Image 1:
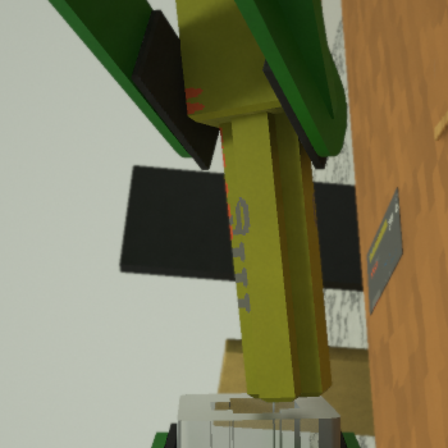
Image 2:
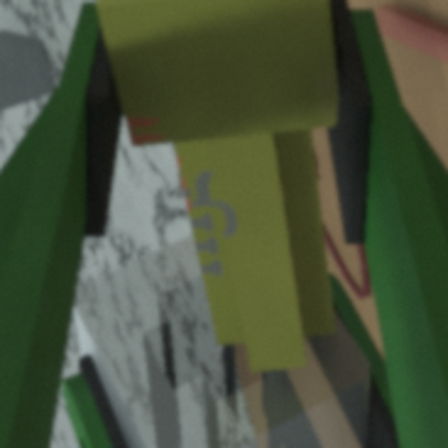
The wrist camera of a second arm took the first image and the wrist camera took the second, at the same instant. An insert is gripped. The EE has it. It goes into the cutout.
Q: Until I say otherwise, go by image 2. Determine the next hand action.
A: Tilt the insert's rear end 4 degrees to the right and 3 degrees away from the viewer, pivoting on its tip. Turn it 25 degrees anticlockwise, as seen from its rear end. Move the insert 7.4 mm to the left. Then push it straight in.
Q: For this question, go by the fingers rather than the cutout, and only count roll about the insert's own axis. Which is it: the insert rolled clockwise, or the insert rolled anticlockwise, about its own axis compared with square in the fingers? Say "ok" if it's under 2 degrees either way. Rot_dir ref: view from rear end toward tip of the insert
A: Anticlockwise
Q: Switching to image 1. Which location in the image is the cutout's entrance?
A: (254, 405)
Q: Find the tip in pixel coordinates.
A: (290, 395)
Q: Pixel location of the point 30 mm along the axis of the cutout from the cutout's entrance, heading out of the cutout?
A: (252, 250)
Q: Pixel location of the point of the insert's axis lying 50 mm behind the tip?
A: (264, 128)
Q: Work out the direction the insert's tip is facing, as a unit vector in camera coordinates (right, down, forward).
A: [0.10, 0.99, 0.09]
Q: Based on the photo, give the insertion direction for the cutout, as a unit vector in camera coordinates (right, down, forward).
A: [0.01, 1.00, 0.08]
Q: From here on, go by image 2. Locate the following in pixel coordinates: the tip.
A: (275, 318)
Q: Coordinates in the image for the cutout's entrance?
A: (217, 331)
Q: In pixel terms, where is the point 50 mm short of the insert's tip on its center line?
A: (233, 70)
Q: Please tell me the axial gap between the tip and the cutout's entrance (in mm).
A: 2.4 mm
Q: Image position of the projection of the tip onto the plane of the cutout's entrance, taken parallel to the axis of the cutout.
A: (275, 329)
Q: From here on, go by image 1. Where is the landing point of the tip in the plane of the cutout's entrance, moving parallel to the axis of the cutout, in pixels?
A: (290, 407)
